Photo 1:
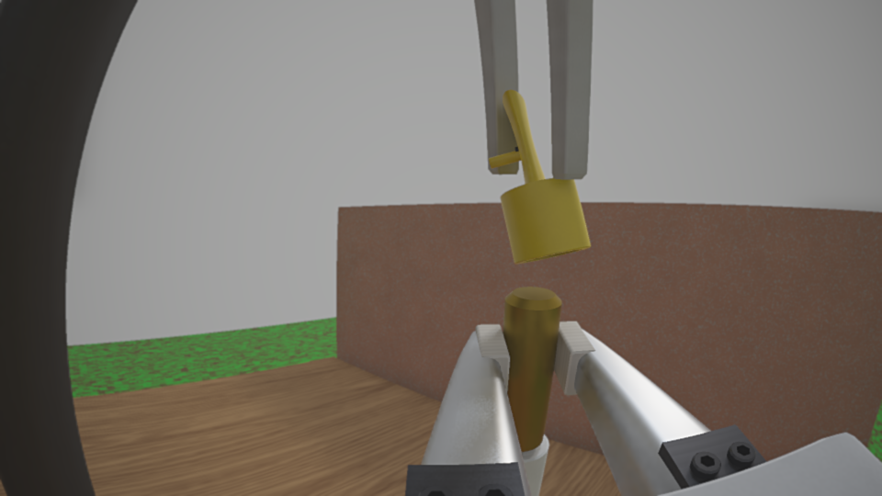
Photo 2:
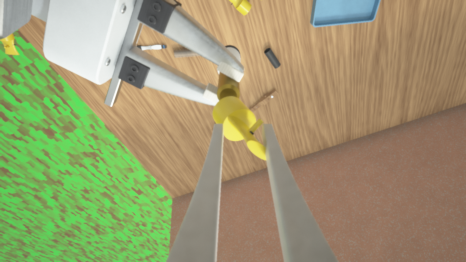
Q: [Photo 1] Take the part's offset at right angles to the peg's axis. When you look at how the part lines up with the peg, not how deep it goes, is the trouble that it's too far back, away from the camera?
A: Yes

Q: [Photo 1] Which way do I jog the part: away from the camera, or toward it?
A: toward

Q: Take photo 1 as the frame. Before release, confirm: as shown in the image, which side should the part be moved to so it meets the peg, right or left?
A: Left

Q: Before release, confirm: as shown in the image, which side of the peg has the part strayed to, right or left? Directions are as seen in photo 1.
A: Right

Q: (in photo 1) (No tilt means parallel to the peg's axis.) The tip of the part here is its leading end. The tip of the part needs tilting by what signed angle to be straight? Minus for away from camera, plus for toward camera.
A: -15.0°

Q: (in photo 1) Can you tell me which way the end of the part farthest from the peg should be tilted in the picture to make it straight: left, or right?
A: Right
